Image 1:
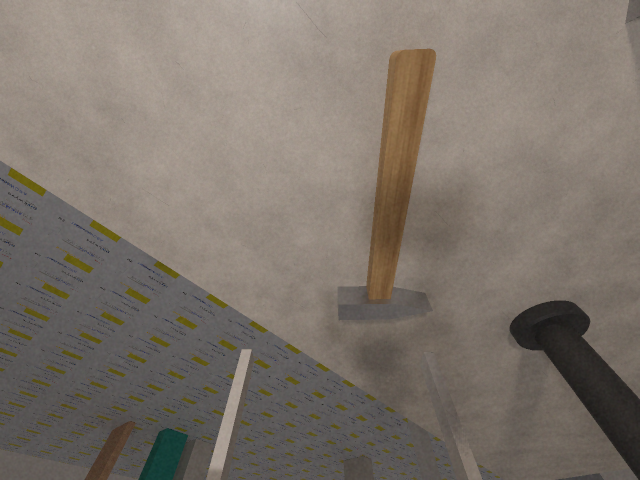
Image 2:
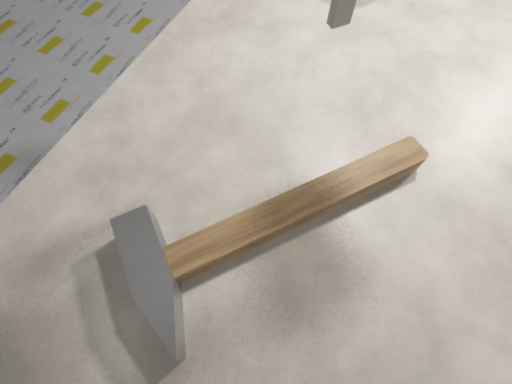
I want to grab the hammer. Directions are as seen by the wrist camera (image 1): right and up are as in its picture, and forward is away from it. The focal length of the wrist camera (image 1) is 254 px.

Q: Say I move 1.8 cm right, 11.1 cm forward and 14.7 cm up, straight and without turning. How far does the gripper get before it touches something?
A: About 15.1 cm

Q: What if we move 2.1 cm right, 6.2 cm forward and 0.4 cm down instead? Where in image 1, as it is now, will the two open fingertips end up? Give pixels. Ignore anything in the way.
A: (305, 321) and (416, 323)

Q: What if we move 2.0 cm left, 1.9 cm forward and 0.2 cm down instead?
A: (225, 342) and (371, 344)
